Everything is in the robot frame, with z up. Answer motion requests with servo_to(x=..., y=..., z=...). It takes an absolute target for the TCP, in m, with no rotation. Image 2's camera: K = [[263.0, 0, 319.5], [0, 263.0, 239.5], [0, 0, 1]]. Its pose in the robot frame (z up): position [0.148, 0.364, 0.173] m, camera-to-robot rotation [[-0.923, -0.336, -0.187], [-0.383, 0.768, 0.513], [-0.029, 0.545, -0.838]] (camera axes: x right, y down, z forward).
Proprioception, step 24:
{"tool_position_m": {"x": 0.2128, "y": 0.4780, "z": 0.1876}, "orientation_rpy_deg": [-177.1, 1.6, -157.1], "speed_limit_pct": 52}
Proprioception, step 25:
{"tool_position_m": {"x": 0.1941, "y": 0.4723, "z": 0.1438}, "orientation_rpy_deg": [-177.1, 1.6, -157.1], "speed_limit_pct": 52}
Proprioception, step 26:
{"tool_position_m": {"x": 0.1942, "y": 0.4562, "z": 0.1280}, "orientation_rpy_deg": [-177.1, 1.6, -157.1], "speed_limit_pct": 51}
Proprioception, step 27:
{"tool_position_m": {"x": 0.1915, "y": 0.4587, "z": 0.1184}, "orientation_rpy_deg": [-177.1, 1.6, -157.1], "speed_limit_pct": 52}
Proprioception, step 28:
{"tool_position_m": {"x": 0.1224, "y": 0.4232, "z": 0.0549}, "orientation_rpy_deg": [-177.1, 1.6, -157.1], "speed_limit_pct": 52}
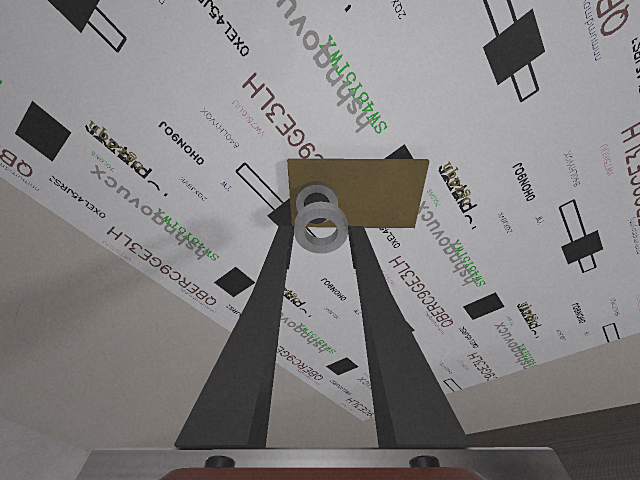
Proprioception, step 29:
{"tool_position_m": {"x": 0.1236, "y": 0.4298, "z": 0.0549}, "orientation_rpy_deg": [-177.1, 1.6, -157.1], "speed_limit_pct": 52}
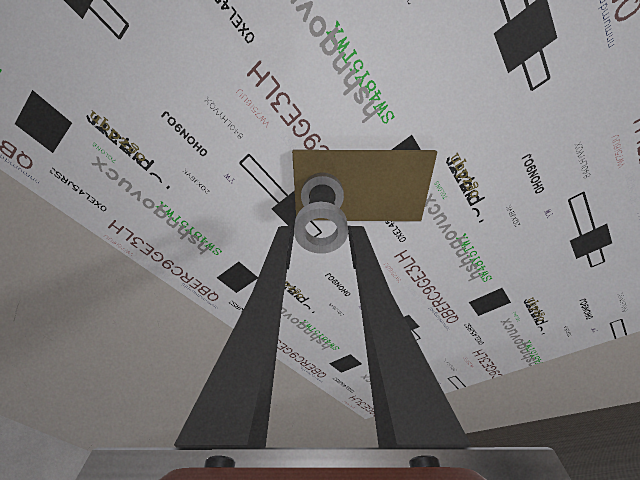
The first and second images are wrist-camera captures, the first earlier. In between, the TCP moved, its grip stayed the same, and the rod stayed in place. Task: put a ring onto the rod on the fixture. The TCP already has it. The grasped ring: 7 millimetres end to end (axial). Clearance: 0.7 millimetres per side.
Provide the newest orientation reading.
[-177.1, 1.6, -157.1]

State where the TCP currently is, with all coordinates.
{"x": 0.1236, "y": 0.4298, "z": 0.0549}
